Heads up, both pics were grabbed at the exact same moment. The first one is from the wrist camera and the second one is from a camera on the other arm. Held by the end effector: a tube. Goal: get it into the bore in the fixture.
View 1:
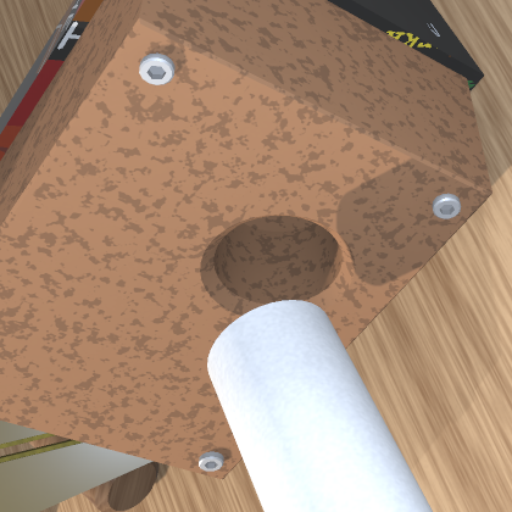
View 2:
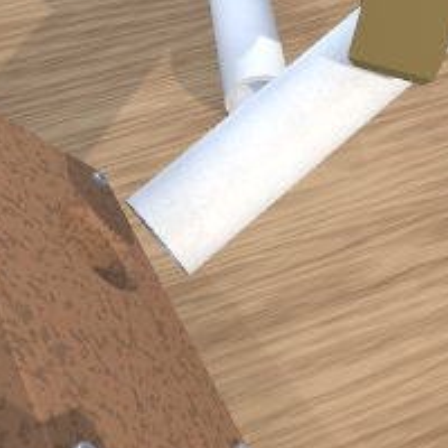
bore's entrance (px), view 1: (278,270)
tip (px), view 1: (271,348)
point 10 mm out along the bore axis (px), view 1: (278,315)
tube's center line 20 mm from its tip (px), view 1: (315,442)
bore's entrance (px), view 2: (100,244)
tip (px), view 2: (157,238)
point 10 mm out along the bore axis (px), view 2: (135,215)
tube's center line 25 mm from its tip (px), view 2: (247,162)
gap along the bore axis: 10.9 mm
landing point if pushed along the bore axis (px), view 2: (118,269)
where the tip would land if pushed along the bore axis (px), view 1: (272,298)

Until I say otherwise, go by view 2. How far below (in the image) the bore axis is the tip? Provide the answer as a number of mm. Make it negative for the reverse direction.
6.5

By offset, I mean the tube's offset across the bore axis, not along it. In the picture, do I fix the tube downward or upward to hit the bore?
Fix it upward in the picture.

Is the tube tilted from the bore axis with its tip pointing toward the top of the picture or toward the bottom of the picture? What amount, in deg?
down, 1 deg

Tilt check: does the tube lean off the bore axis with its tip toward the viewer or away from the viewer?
toward
